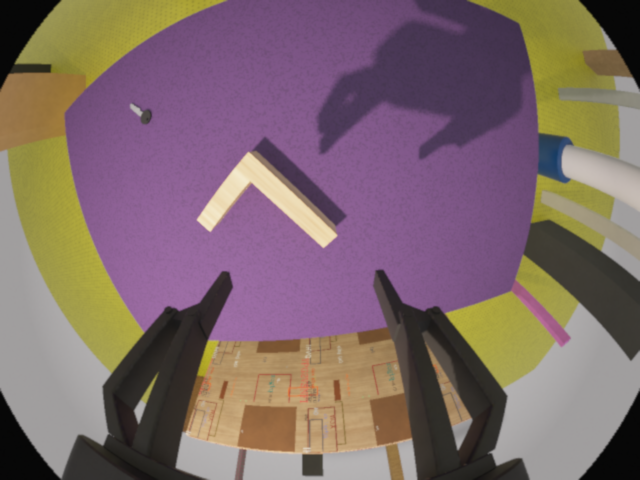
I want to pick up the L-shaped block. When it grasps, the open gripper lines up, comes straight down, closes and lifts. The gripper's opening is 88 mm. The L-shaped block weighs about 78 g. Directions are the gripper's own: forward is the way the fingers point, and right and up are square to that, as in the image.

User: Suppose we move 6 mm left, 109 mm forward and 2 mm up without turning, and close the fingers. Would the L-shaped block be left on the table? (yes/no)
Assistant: yes

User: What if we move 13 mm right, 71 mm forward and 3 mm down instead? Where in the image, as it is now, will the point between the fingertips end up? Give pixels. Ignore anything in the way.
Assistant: (320, 236)

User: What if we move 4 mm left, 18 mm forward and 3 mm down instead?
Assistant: (296, 268)
